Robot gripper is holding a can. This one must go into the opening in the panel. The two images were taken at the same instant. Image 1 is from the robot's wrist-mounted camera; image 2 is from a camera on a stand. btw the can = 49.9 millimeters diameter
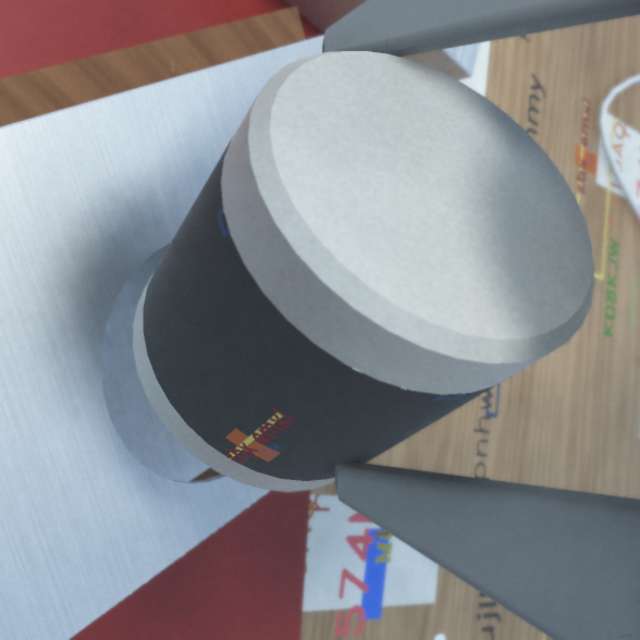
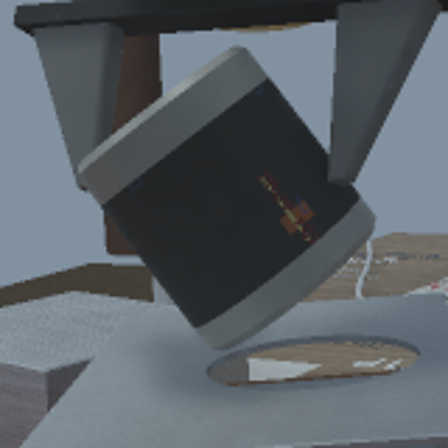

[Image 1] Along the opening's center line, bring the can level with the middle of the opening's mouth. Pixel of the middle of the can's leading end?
x=199, y=351
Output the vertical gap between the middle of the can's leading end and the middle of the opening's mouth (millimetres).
18 mm
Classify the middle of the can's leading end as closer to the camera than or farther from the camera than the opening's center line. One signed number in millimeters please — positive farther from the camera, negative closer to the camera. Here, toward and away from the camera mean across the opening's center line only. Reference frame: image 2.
-1
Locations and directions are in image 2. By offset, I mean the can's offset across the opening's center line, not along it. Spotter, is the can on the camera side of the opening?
Yes
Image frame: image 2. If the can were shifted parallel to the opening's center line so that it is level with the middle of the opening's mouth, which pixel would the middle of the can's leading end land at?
x=303, y=362
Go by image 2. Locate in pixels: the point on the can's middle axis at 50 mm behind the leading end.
x=170, y=120
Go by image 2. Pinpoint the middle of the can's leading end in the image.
x=298, y=287
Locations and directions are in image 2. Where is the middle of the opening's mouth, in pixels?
x=313, y=360
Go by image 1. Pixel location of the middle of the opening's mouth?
x=207, y=358
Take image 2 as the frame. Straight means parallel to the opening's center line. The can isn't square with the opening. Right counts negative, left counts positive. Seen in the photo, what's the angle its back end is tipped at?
33°
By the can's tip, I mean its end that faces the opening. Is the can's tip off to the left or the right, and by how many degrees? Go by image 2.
The right, 33°
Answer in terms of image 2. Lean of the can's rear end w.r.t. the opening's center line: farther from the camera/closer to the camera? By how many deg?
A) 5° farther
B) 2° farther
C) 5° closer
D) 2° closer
B
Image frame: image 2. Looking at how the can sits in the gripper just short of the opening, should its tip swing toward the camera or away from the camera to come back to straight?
Its tip should swing 2° away from the camera.
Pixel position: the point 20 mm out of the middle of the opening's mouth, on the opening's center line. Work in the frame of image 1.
x=274, y=367
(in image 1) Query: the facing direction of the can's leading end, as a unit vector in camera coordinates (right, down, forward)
[-0.29, 0.54, 0.79]
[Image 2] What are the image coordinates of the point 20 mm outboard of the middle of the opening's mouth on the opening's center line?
x=307, y=276
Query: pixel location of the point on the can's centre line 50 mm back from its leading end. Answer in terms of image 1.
x=413, y=199
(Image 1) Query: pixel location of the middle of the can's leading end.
x=258, y=359
